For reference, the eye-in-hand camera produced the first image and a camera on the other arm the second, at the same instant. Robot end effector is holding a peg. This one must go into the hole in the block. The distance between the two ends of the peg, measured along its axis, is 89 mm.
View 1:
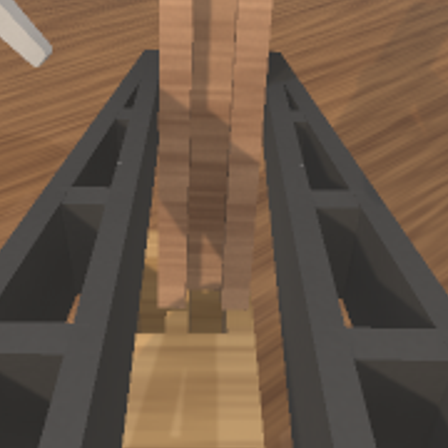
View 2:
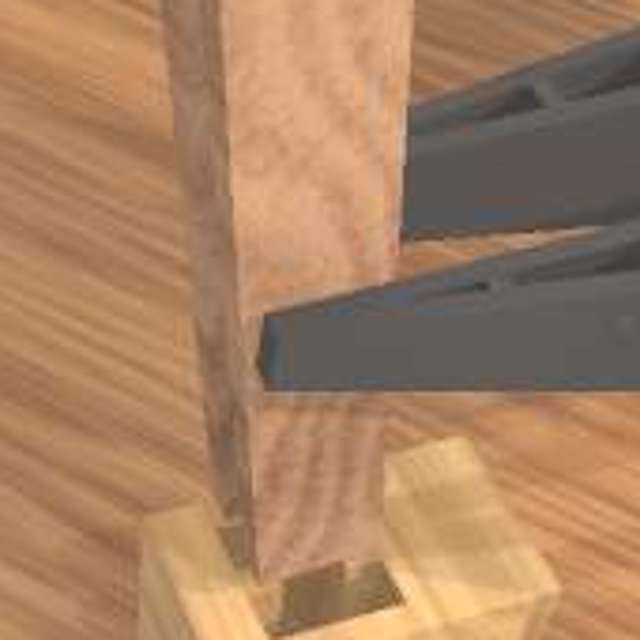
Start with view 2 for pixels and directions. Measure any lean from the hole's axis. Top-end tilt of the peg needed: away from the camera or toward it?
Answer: The top end needs tilting 3° away from the camera.

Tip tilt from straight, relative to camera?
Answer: 3° away from the camera.

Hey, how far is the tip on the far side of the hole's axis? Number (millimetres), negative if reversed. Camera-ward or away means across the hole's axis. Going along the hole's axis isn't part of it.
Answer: 4.6

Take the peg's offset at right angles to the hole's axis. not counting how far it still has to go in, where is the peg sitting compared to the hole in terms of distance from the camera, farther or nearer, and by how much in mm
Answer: farther, 4.6 mm

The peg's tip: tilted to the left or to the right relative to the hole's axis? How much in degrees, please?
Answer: Right, 7°

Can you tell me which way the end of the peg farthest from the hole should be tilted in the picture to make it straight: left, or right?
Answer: Right

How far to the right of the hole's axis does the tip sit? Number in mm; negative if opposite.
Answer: -3.2

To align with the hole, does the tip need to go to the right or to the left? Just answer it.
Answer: Right
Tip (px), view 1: (203, 280)
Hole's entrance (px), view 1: (178, 292)
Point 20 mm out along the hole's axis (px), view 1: (177, 224)
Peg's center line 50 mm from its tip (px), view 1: (212, 64)
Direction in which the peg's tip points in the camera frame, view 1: [-0.03, 0.93, 0.37]
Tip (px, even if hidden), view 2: (295, 521)
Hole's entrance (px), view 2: (309, 566)
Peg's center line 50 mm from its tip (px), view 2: (287, 244)
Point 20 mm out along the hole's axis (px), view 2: (328, 472)
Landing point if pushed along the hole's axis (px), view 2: (292, 537)
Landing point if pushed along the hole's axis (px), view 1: (203, 291)

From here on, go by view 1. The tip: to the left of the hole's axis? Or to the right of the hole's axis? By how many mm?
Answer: Right, 5.6 mm

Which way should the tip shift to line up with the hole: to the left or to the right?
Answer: Left
